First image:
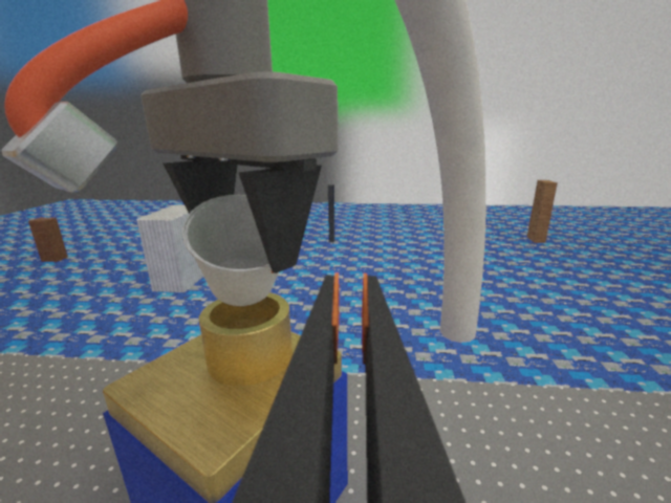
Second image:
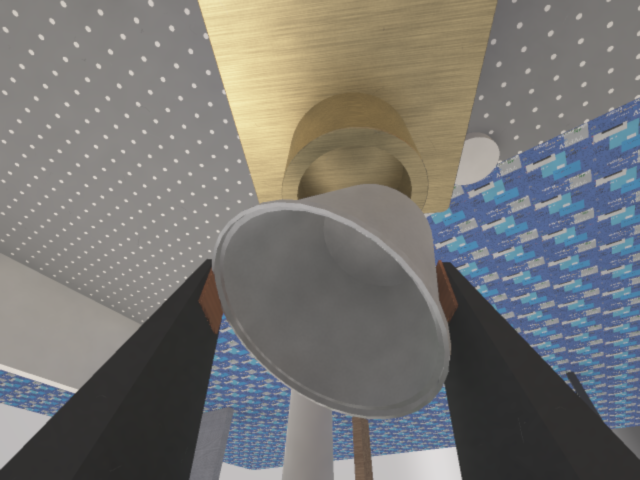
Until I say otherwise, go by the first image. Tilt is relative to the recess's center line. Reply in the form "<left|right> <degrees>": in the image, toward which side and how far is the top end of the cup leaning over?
right 4
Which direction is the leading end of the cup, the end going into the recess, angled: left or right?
left
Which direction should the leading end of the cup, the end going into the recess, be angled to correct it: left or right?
right
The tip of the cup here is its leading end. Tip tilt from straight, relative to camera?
29° away from the camera.
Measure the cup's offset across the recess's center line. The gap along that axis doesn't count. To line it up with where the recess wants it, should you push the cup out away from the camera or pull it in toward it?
Pull in
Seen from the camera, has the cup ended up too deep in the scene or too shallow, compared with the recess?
Too deep
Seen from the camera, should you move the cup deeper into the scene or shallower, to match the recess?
Shallower
